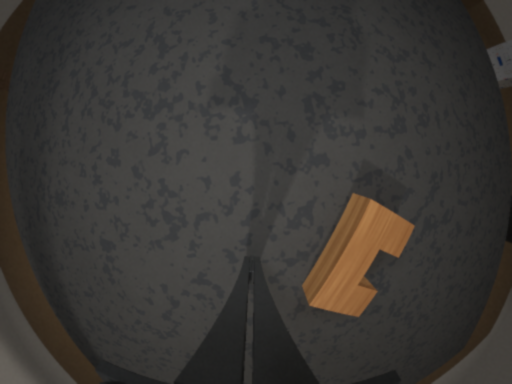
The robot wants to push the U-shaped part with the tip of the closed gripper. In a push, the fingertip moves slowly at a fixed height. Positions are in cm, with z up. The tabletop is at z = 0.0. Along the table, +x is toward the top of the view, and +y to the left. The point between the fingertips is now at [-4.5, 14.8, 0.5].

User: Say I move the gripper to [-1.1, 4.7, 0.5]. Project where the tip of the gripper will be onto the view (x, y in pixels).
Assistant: [383, 211]

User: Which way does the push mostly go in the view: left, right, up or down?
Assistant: right

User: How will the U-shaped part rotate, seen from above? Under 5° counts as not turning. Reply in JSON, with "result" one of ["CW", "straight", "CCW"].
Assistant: {"result": "CW"}
